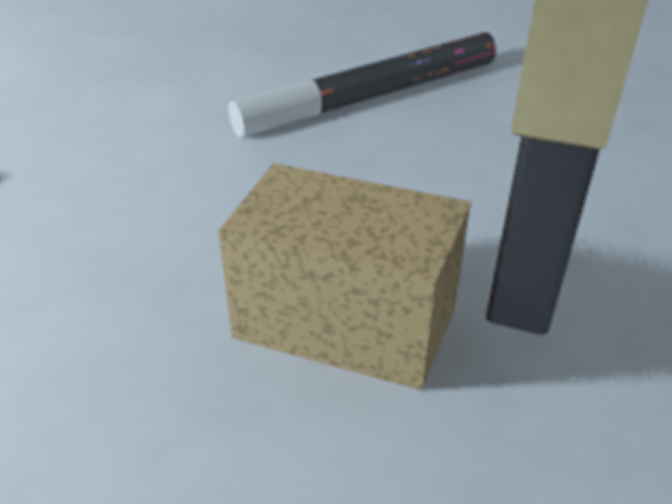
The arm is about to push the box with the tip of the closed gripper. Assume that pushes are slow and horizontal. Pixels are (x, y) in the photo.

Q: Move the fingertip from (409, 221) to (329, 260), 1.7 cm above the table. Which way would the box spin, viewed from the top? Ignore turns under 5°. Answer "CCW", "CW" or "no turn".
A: CCW
